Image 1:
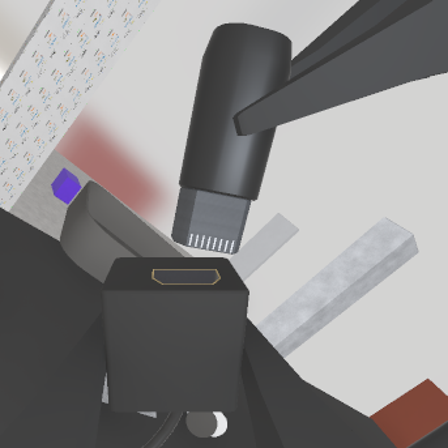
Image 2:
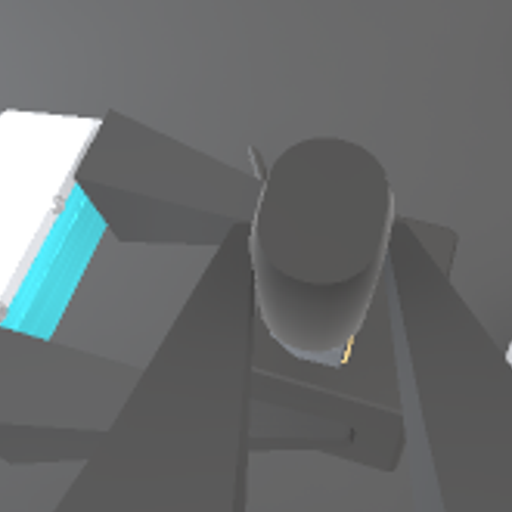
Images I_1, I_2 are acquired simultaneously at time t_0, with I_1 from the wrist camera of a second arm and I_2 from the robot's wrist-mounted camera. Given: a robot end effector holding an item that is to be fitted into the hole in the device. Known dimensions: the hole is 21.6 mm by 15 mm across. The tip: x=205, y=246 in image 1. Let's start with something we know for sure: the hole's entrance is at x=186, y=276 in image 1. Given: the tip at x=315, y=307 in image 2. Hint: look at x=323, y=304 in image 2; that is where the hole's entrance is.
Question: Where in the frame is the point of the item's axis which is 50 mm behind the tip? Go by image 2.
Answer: x=322, y=222

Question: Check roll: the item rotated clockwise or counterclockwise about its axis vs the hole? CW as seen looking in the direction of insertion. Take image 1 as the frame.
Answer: counterclockwise

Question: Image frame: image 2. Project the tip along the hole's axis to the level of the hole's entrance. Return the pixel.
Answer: x=315, y=328

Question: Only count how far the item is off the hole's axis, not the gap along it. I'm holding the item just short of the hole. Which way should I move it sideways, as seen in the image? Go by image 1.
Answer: Left.

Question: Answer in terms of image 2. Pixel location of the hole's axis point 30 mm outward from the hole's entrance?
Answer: x=325, y=234

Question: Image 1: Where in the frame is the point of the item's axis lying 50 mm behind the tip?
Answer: x=246, y=65

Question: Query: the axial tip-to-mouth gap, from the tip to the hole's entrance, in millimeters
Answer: 10.2 mm

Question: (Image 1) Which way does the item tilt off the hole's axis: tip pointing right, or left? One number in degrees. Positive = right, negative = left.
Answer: -9.9

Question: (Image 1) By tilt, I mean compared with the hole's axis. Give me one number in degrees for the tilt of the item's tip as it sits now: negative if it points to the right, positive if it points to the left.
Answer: +9.9°

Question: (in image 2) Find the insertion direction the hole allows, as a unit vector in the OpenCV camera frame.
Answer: [0.03, 0.53, 0.85]

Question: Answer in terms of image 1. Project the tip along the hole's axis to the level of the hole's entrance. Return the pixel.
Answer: x=203, y=276

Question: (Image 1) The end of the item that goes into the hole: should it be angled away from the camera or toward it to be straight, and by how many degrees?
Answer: Away from the camera, 5.2°

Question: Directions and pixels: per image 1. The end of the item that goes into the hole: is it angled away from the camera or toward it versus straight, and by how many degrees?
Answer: Toward the camera, 5.2°

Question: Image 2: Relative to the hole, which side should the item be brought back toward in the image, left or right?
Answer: Right

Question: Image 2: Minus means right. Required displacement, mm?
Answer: -1.7 mm

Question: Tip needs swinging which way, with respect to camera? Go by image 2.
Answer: Toward the camera.

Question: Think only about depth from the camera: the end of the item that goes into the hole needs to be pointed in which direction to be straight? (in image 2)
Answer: Toward the camera
